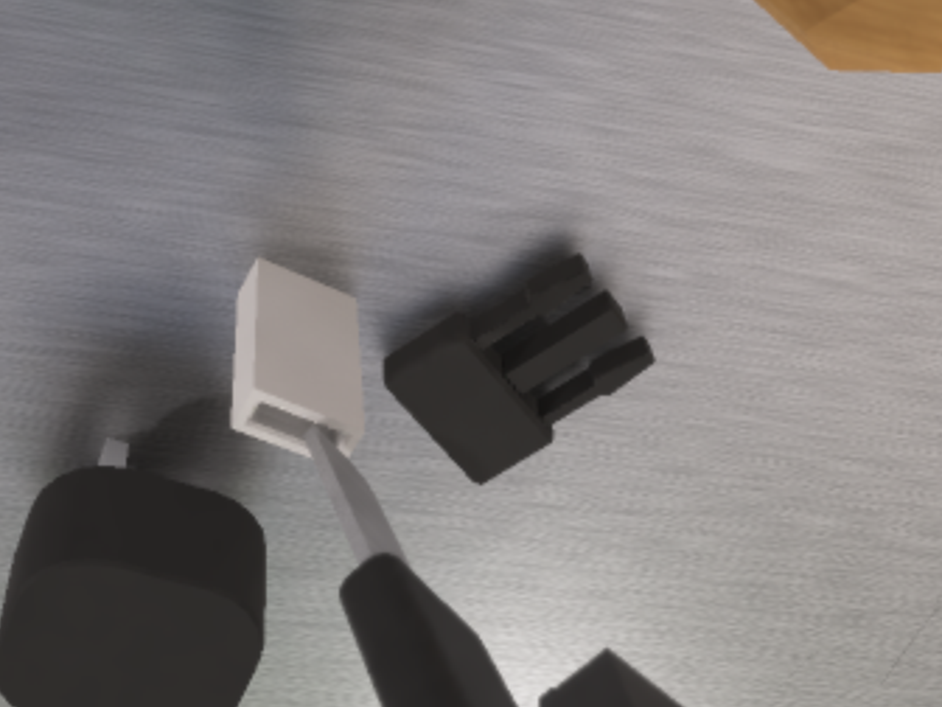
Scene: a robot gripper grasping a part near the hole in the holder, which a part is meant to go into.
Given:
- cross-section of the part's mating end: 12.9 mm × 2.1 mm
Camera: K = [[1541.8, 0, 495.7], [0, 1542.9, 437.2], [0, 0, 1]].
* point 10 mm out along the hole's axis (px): (298, 468)
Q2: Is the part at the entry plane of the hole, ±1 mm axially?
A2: yes
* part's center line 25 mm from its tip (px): (355, 501)
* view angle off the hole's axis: 36°
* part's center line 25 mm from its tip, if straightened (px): (330, 545)
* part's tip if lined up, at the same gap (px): (298, 432)
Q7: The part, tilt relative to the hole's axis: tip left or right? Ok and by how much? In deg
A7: 8° left
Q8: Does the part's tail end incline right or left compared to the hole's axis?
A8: right
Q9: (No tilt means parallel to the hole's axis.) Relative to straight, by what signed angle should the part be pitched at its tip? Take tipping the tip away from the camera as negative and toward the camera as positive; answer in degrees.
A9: +17°
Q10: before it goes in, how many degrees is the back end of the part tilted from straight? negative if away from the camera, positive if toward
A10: +17°
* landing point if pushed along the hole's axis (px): (327, 439)
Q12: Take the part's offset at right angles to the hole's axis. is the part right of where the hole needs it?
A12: yes
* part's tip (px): (327, 442)
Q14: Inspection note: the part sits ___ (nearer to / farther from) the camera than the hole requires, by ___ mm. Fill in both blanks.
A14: Farther from, 2 mm
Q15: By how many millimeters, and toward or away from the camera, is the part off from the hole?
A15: 2 mm away from the camera.
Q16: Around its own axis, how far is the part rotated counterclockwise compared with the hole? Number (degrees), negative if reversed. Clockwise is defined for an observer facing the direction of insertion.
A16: -24
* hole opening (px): (298, 429)
